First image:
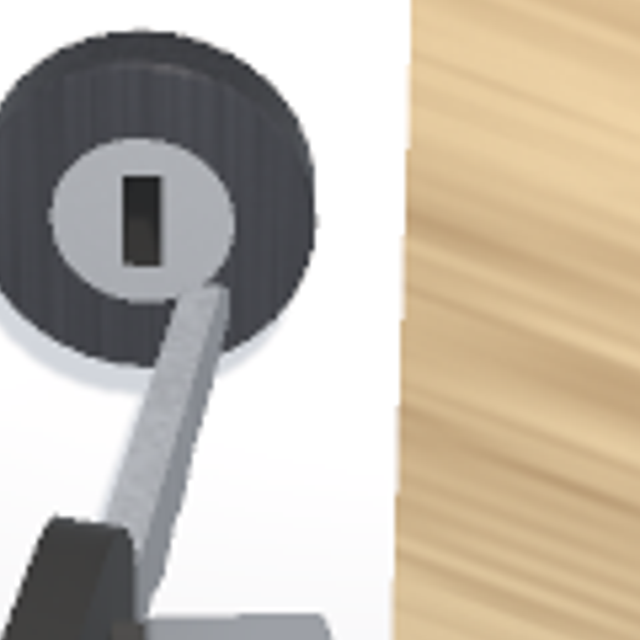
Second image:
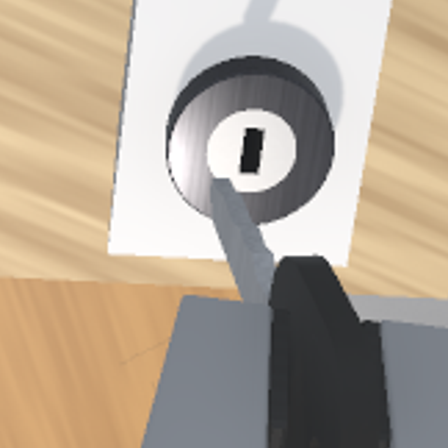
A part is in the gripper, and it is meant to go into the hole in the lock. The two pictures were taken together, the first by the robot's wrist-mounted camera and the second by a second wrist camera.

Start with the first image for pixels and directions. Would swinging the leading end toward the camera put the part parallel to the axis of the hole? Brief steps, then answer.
Leading end at (211, 300)
20 mm back along its center line: (147, 509)
If it were straight, that would be at (200, 501)
The difference has a component of 17.5 px away from the camera
At about 15.3 px/mm, that's 17.5 / 15.3 = 1.1 mm
Its back end leans asin(1.1 / 20) = 3° that way, so its leading end points toward the camera
Final answer: No

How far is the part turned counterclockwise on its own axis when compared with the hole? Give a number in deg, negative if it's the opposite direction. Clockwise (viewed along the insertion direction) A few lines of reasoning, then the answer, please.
Across its leading end, its midline runs from (192, 298) to (229, 303)
Matched to the hole, that would run from (192, 298) to (229, 302)
So it's rolled about 0°
Final answer: 0

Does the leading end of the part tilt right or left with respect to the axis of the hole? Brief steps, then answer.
Leading end at (211, 300)
20 mm back along its center line: (147, 509)
If it were straight, that would be at (200, 501)
The difference has a component of 52.7 px left
At about 18.16 px/mm, that's 52.7 / 18.16 = 2.9 mm
Its back end leans asin(2.9 / 20) = 8° that way, so its leading end points right
Final answer: Right

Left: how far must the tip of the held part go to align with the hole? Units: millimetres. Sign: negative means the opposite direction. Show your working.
Leading end at (211, 300), hole at (142, 221)
Gap along the axis ≈ 9.5 mm
Pushed straight in, it lands at (215, 223)
Its miss has a component of 72.7 px right
Scale that way ≈ 14.7 px/mm
Offset = 72.7 / 14.7 = 4.9 mm
Final answer: 4.9

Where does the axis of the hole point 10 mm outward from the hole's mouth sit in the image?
(133, 301)

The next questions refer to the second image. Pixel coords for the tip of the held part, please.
(219, 185)

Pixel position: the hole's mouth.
(251, 151)

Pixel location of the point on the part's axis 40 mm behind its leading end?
(305, 394)

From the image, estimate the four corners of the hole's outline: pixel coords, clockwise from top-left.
(245, 127), (265, 129), (258, 174), (238, 173)

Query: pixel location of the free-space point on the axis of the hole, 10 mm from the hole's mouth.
(257, 189)

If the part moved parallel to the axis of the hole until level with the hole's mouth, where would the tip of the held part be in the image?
(216, 148)
